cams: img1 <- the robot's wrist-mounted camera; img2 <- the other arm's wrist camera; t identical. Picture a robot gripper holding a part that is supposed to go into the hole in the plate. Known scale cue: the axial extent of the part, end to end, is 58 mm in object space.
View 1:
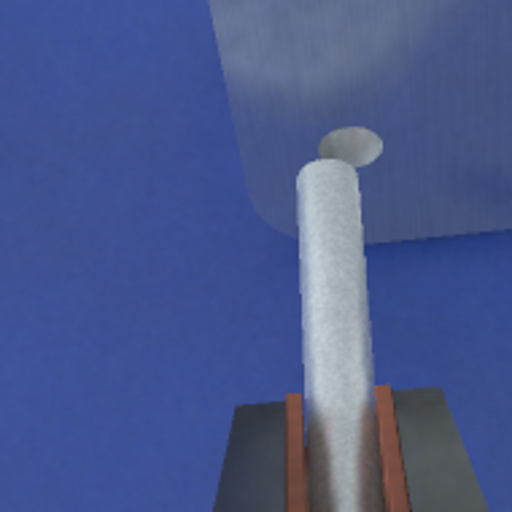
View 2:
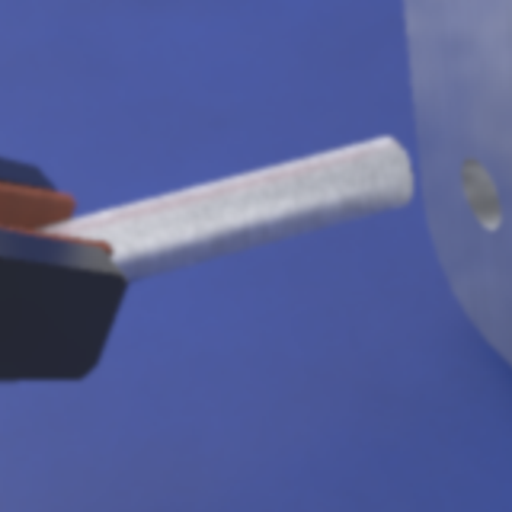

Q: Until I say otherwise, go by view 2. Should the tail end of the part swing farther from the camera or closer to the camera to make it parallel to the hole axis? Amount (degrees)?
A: farther, 4°
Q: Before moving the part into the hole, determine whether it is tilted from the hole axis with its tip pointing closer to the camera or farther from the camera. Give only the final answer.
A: farther
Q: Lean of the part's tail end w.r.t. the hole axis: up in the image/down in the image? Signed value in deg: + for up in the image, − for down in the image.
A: 5
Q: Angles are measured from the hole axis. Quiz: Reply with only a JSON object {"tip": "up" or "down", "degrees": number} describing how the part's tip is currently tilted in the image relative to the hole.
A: {"tip": "down", "degrees": 5}
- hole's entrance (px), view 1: [350, 148]
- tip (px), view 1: [327, 178]
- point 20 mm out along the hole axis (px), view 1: [365, 310]
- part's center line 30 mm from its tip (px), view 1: [342, 433]
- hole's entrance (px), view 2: [480, 193]
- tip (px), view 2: [397, 171]
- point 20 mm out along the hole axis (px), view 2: [279, 274]
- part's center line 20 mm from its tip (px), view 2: [184, 229]
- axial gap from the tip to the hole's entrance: 6.7 mm
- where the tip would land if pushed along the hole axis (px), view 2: [463, 145]
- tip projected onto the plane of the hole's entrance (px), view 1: [323, 127]
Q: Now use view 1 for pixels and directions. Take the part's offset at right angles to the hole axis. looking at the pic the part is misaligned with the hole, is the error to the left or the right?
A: to the left
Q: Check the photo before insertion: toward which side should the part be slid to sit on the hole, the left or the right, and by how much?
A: The right, 2.6 mm
